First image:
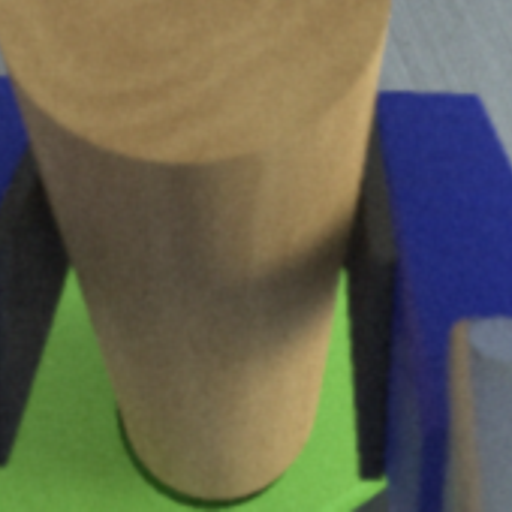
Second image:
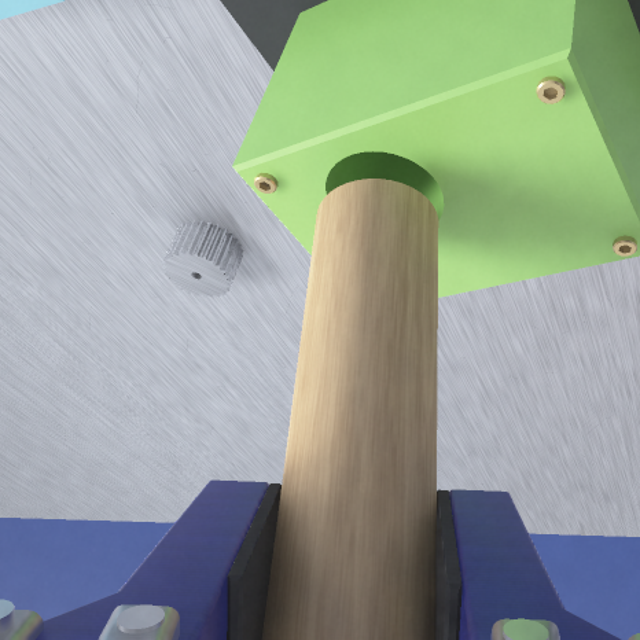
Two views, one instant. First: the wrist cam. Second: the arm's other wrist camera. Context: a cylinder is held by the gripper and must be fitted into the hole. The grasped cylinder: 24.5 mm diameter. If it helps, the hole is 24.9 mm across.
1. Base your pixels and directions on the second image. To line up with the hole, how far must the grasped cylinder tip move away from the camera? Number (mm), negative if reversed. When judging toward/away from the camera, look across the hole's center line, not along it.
0.0

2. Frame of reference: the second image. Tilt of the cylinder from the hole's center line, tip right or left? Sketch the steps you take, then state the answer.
Tip at (377, 223)
50 mm back along its center line: (362, 448)
If it were straight, that would be at (318, 443)
The difference has a component of 44.0 px right
At about 6.09 px/mm, that's 44.0 / 6.09 = 7.2 mm
Its back end leans asin(7.2 / 50) = 8° that way, so its tip points left
So: left
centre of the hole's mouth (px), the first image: (212, 402)
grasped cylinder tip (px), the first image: (220, 390)
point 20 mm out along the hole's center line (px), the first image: (234, 366)
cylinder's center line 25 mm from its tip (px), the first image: (216, 337)
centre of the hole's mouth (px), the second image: (384, 197)
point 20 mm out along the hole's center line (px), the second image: (364, 271)
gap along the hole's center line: 7.2 mm
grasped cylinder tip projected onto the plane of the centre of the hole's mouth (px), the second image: (384, 197)
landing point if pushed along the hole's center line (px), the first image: (212, 402)

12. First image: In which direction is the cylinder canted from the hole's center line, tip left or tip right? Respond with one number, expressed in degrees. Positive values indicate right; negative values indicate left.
8
